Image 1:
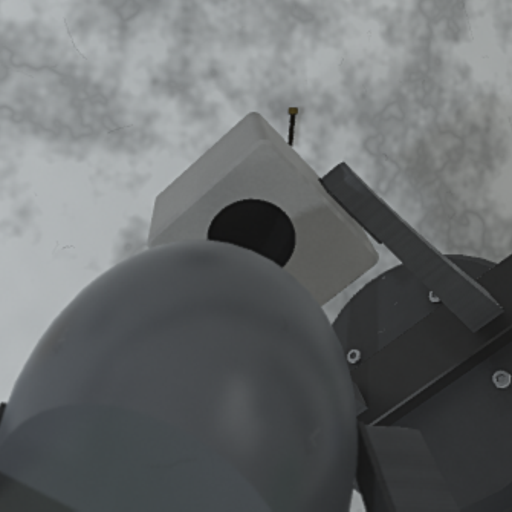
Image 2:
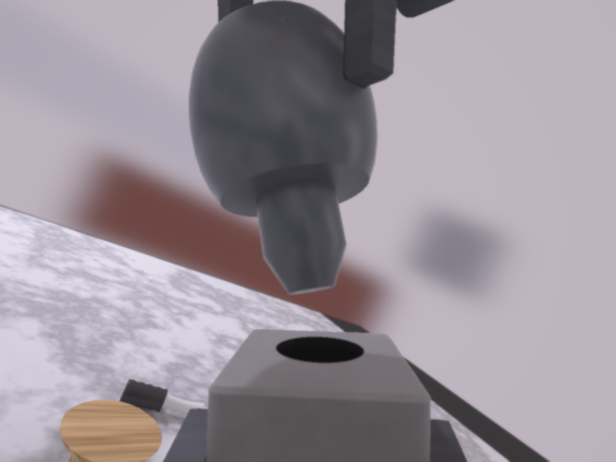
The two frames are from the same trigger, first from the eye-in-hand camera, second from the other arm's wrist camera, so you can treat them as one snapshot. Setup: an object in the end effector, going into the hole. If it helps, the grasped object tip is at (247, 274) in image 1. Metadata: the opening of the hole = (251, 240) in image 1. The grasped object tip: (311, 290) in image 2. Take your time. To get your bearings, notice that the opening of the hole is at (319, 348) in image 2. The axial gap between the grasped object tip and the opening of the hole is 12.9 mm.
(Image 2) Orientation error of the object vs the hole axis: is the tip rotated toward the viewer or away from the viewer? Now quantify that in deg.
12 degrees toward
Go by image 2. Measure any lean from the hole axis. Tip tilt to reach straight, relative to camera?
12° away from the camera.
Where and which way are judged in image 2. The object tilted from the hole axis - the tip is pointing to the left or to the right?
Right
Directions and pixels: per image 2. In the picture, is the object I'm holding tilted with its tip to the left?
No
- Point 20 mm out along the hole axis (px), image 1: (259, 286)
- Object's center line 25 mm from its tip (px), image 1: (216, 346)
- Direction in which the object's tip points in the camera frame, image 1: [0.31, -0.27, 0.91]
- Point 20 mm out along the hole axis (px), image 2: (322, 259)
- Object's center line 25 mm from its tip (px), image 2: (294, 187)
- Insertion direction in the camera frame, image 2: [-0.03, 1.00, -0.02]
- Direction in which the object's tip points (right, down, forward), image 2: [0.16, 0.96, -0.22]
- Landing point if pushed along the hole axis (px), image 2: (310, 347)
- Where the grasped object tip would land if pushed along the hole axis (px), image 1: (243, 245)
